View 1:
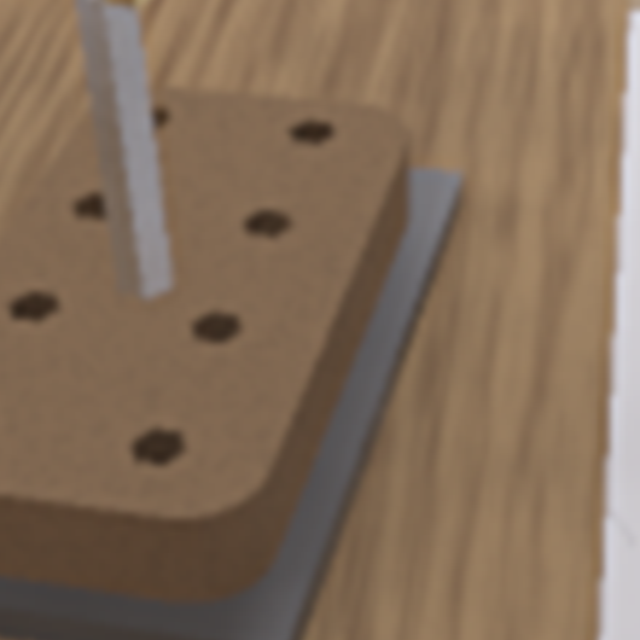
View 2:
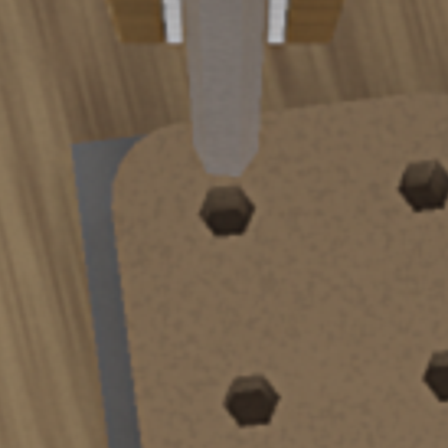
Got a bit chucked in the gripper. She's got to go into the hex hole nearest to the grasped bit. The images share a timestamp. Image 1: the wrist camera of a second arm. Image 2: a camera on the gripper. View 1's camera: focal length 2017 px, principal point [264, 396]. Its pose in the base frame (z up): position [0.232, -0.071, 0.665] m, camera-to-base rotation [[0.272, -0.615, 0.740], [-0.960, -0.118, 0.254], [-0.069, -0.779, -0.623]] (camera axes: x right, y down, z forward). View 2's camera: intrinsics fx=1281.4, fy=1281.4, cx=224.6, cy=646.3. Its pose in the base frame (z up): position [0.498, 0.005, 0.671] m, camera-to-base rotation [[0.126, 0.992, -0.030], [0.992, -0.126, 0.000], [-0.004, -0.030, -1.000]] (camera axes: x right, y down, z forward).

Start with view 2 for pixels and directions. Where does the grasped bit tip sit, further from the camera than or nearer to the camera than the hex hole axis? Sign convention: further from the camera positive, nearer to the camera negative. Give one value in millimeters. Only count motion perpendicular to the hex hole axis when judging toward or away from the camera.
-2.0
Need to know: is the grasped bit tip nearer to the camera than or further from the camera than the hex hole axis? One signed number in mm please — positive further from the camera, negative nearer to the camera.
-2.0
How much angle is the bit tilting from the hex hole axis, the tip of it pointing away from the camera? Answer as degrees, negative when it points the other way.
-0.5
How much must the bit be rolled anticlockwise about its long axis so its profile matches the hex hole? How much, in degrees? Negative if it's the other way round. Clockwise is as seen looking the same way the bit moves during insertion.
12.4
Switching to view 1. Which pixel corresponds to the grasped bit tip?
[145, 284]
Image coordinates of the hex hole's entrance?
[158, 446]
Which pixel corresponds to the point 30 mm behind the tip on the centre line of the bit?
[118, 84]
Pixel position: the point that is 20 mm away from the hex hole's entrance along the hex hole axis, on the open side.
[143, 330]
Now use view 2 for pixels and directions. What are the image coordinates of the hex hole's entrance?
[227, 211]
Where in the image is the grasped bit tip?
[225, 149]
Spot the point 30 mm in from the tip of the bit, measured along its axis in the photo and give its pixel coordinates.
[224, 22]
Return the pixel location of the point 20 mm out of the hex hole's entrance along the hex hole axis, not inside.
[226, 153]
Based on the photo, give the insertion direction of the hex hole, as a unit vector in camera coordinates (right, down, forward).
[0.00, 0.03, 1.00]
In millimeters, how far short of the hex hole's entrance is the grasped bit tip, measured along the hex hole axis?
26.2 mm
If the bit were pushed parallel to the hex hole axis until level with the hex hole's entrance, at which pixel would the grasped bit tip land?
[226, 224]
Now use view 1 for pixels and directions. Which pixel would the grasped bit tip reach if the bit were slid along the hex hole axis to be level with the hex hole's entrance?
[165, 437]
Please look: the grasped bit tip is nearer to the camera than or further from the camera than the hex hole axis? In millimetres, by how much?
Further, 1.7 mm
